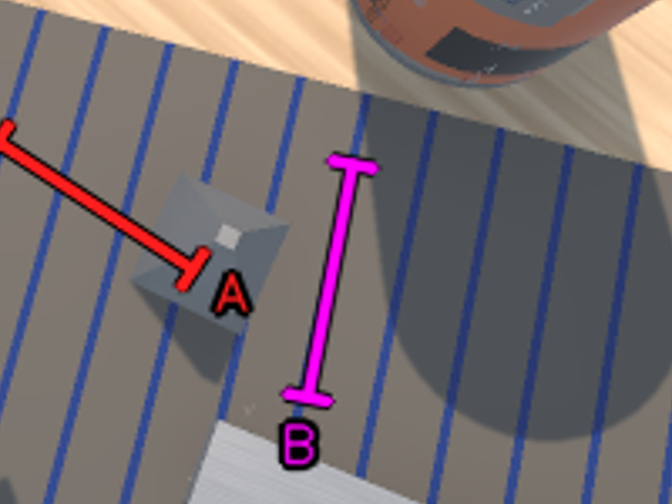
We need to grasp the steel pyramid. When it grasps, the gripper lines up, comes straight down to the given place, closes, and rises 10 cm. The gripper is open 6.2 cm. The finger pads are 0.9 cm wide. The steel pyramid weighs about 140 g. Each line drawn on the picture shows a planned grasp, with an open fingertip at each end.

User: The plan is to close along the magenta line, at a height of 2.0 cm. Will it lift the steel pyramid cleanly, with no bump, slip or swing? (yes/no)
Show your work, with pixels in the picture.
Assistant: Open fingertips: [307, 397] and [352, 164]
Way in: clear.
Between the pads: nothing. They close 1.5 cm to the side of it.
Answer: no
